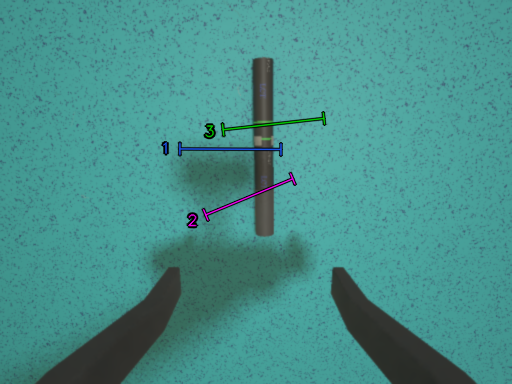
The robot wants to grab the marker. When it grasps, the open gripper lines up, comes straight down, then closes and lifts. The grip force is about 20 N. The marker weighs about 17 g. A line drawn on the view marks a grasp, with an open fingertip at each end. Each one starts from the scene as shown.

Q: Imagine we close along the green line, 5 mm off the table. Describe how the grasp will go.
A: It's held firmly, and lifts cleanly.

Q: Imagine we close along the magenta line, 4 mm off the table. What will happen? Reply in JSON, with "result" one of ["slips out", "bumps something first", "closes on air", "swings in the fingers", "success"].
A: {"result": "success"}

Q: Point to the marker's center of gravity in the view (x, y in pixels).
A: (263, 153)
